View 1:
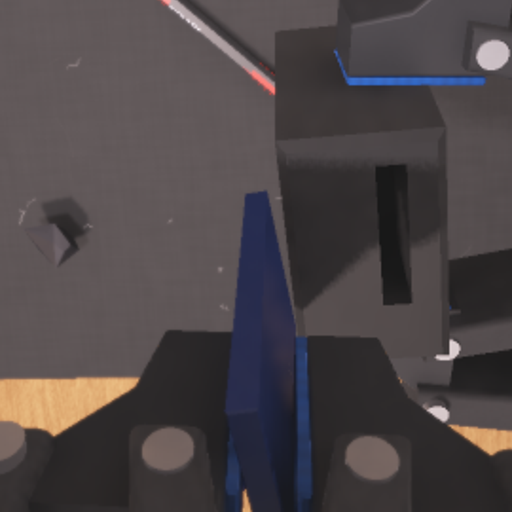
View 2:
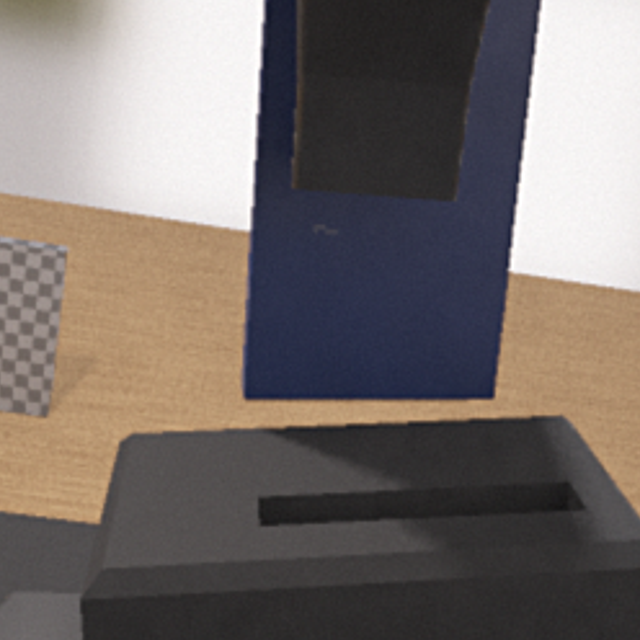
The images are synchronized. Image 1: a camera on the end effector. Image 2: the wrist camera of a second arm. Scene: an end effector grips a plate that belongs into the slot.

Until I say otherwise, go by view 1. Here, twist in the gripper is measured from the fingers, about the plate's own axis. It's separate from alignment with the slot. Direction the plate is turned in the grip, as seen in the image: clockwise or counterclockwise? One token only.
counterclockwise

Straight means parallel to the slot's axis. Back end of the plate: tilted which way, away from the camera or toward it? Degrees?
Toward the camera, 4°

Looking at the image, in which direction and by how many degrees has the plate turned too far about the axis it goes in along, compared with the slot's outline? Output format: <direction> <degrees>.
counterclockwise 5

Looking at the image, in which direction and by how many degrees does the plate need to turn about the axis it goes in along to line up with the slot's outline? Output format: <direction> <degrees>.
clockwise 5

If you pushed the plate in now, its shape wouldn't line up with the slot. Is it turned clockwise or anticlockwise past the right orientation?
It's turned anticlockwise past it.

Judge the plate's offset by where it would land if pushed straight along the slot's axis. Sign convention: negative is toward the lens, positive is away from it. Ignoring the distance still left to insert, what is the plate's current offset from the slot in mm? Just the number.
1.5

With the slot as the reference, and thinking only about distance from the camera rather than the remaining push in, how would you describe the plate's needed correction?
Closer to the camera

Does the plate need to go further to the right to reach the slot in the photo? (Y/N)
Y

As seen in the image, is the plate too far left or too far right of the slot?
Too far left
